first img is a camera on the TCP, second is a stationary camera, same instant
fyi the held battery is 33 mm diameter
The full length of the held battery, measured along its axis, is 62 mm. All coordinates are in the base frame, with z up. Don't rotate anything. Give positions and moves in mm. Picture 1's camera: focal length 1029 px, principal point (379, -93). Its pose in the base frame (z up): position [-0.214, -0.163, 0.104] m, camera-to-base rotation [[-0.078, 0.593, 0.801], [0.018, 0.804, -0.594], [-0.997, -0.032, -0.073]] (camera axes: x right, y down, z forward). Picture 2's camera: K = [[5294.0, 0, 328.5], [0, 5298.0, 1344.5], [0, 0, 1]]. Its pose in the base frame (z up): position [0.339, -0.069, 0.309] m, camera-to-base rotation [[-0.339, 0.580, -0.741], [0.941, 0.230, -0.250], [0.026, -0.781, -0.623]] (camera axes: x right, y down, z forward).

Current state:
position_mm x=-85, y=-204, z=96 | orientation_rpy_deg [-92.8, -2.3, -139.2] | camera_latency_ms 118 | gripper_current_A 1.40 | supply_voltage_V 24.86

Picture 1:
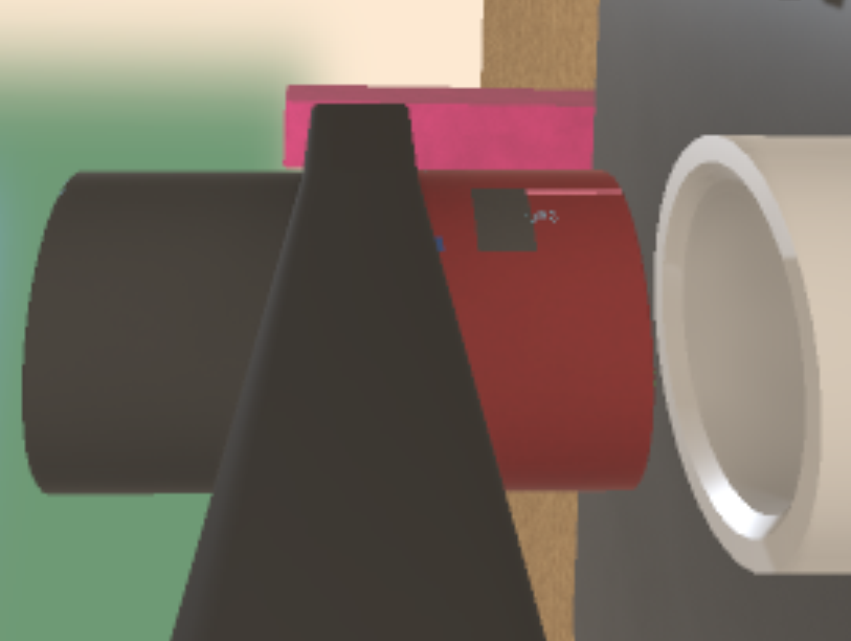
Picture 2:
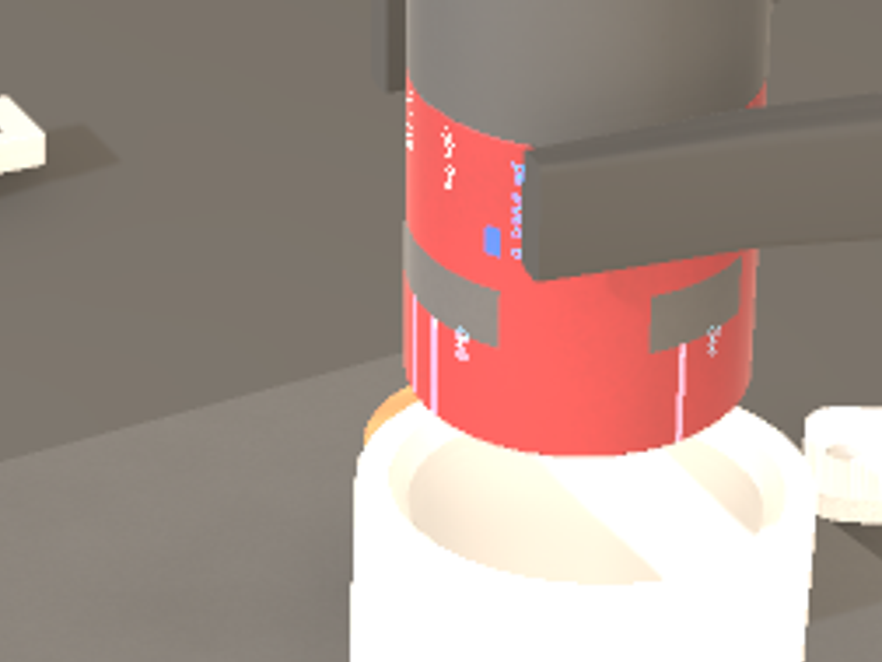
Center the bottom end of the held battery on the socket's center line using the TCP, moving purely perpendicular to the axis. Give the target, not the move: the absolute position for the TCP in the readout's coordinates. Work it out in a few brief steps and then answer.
Now at x=-85, y=-204, z=96
Move by x=0, y=2, z=0
x: -85 + 0 = -85
y: -204 + 2 = -202
z: 96 + 0 = 96
=> x=-85, y=-202, z=96
